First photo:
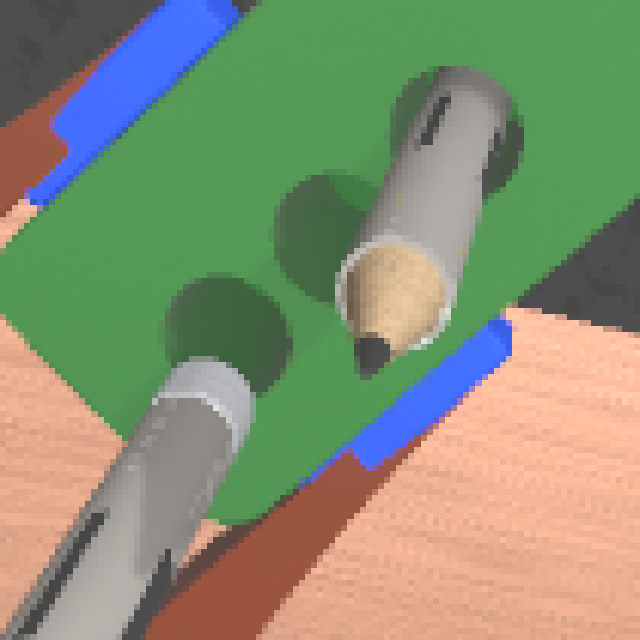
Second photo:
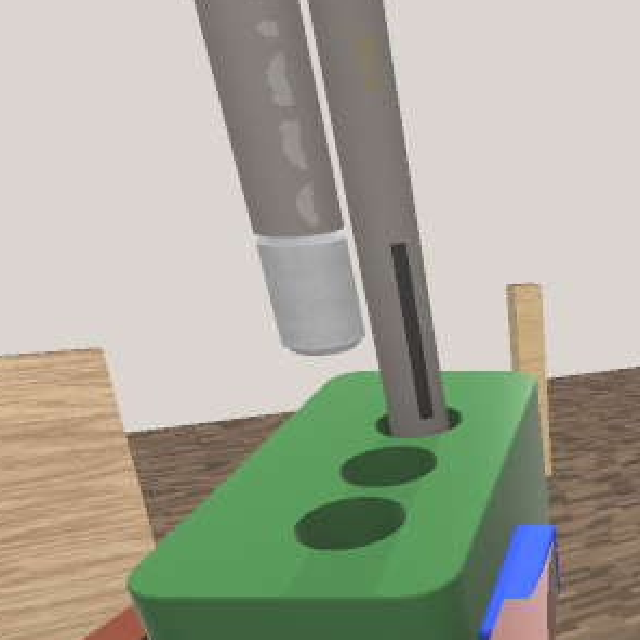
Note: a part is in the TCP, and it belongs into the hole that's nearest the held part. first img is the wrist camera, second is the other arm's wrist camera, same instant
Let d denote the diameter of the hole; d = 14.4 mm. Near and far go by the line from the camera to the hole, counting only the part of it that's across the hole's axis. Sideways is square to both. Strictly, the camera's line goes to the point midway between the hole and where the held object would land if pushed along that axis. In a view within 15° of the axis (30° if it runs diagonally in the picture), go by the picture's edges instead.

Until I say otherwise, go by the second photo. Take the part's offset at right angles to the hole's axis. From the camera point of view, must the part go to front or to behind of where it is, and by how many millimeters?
To front, 1.0 mm

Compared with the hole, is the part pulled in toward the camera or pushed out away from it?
Pushed out

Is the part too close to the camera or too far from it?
Too far

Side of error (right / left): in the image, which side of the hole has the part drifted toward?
Right
